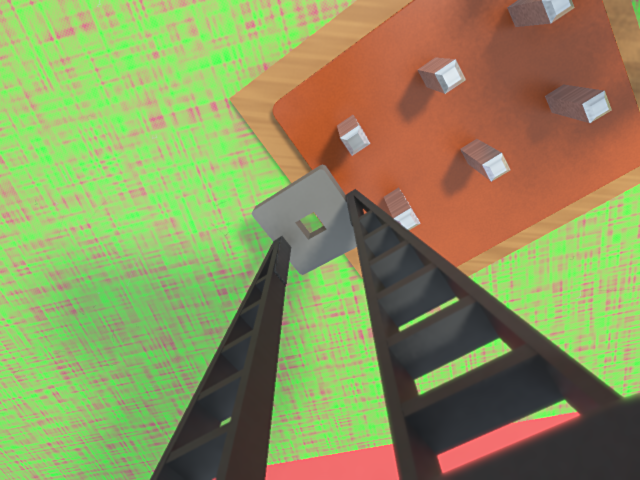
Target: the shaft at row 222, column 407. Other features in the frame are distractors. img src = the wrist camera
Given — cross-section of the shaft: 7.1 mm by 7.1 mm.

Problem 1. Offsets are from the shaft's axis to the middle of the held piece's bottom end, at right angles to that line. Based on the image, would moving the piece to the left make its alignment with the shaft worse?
Yes

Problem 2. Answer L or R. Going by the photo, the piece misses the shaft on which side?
L

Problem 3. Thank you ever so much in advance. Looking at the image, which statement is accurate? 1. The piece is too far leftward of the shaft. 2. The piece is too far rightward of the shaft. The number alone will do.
1

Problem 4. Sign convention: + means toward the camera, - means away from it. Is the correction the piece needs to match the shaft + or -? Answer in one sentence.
The correction is -.

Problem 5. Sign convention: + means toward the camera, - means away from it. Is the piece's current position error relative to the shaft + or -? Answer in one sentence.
The error is +.

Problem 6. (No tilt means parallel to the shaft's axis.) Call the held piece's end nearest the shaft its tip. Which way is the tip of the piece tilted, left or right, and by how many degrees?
Right, 7.7 degrees

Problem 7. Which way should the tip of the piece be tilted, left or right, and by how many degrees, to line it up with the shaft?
Left, 7.7 degrees

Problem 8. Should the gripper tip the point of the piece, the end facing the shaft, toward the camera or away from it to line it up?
Away from it
